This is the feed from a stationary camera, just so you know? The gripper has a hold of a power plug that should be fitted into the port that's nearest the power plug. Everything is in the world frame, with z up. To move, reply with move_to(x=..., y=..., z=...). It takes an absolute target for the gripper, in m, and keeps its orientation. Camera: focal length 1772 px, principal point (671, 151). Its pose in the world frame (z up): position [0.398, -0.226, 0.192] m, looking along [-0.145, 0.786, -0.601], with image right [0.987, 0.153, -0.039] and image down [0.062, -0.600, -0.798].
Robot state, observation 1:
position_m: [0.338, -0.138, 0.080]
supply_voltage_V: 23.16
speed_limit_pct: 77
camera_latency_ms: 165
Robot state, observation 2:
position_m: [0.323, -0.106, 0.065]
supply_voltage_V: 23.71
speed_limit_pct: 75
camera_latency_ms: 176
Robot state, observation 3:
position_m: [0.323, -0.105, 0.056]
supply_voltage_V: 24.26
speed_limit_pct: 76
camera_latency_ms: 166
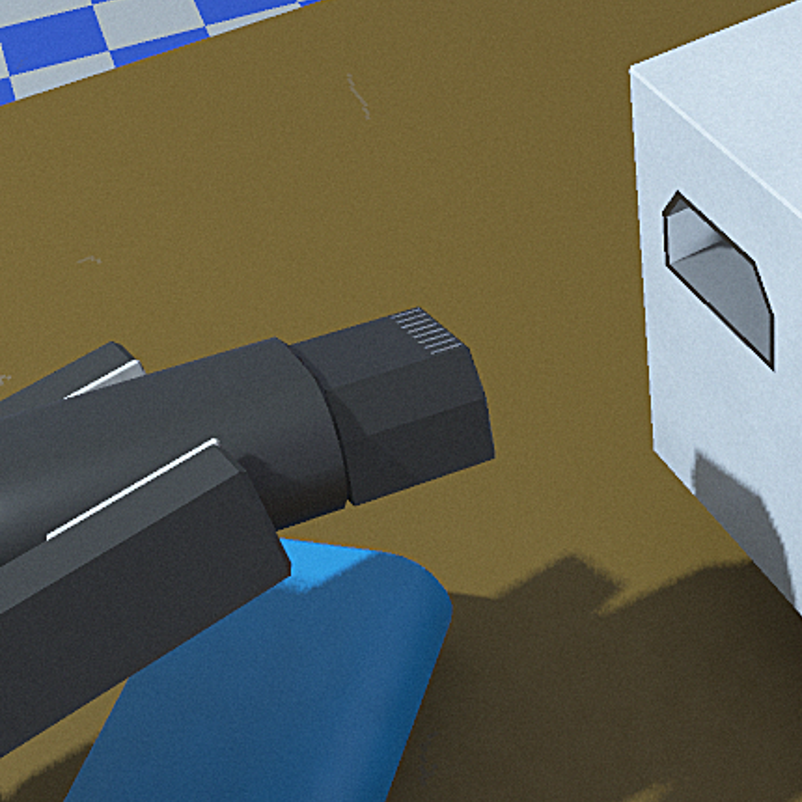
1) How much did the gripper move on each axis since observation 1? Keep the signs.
[-0.015, 0.033, -0.024]

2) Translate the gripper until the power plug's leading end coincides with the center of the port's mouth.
move_to(x=0.350, y=-0.084, z=0.056)

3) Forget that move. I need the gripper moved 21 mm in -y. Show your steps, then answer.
Now at [0.323, -0.105, 0.056]
Move by [0.000, -0.021, 0.000]
x: 0.323 + 0.000 = 0.323
y: -0.105 - 0.021 = -0.126
z: 0.056 + 0.000 = 0.056
=> move_to(x=0.323, y=-0.126, z=0.056)
